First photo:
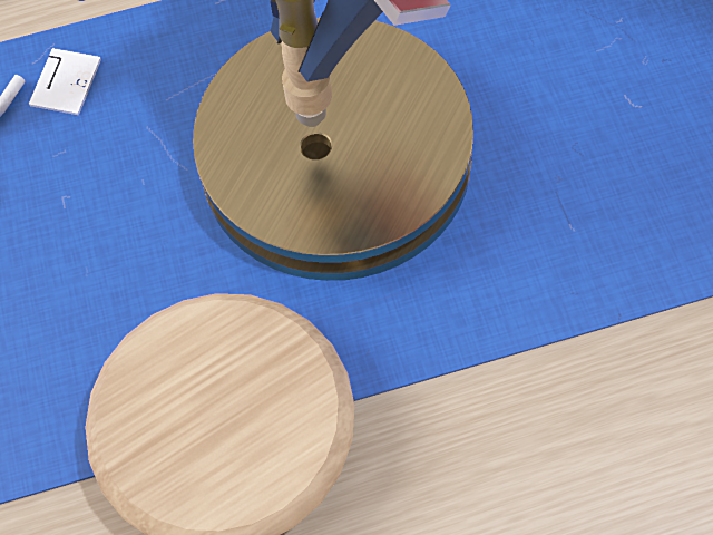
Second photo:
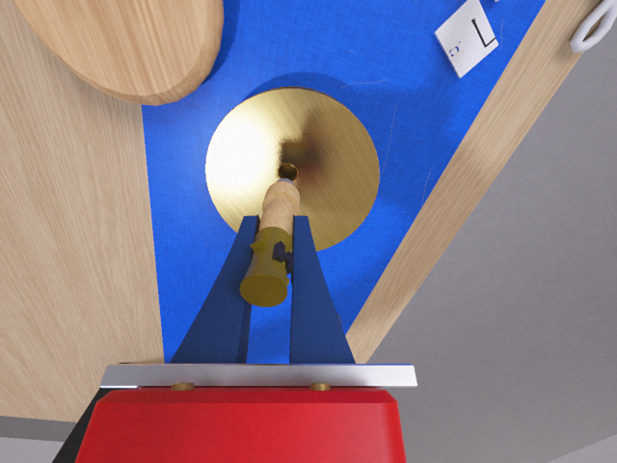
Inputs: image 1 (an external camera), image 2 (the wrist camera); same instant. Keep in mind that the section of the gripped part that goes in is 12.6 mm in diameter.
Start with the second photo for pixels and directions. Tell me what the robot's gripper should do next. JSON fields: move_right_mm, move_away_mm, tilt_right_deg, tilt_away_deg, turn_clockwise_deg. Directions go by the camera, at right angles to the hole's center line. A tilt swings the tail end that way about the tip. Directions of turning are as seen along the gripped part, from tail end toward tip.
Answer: {"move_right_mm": 0.0, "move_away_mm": 0.1, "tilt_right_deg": 0, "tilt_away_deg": 0, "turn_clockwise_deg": 0}
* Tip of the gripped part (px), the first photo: (311, 119)
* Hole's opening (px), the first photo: (315, 145)
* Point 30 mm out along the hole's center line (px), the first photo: (310, 106)
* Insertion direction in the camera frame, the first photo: [0.05, 0.44, 0.90]
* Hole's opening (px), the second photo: (287, 173)
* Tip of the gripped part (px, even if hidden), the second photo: (285, 185)
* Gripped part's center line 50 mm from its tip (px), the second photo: (276, 229)
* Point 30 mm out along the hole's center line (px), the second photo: (284, 191)
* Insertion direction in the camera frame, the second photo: [0.00, -0.55, 0.83]
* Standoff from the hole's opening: 20.7 mm
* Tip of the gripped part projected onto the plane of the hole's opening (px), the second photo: (287, 173)
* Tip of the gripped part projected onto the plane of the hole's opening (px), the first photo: (315, 146)
